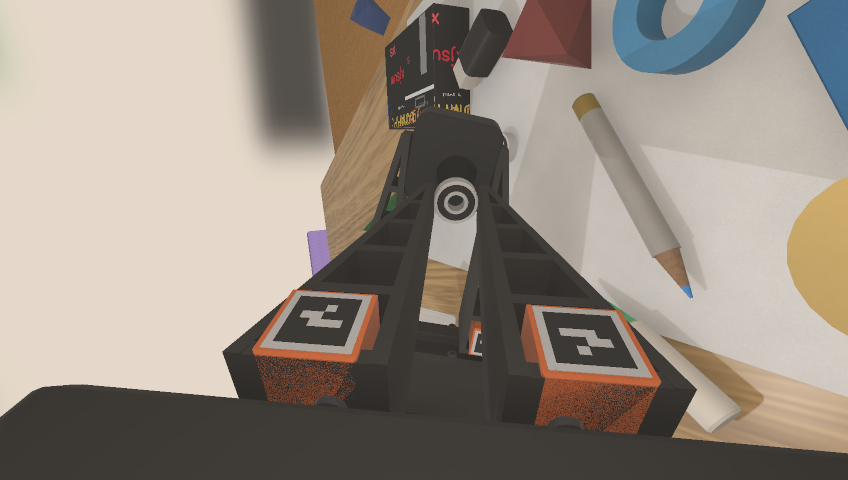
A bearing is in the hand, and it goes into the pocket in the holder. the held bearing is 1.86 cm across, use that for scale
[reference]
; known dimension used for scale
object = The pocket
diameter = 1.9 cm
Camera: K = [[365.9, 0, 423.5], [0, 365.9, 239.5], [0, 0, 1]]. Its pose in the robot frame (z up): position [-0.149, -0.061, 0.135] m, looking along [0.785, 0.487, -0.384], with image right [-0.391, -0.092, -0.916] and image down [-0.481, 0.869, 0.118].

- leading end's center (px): (455, 198)
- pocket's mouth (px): (456, 176)
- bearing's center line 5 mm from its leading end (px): (455, 202)
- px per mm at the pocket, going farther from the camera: 2.1
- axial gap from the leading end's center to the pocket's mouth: 10.6 mm
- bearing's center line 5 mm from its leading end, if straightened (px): (455, 202)
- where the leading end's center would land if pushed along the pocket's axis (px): (455, 189)
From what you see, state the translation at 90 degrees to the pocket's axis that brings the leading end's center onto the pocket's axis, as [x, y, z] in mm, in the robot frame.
[0.3, -6.2, 0.5]
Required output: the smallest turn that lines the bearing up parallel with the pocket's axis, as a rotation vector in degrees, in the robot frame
[-2, 3, -3]
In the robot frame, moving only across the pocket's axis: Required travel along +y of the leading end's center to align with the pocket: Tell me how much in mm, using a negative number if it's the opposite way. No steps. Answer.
-6.2
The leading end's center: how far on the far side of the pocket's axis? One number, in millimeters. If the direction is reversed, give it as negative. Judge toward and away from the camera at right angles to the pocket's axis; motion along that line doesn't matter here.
6.3
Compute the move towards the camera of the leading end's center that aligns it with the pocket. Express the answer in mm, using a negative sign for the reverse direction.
6.3
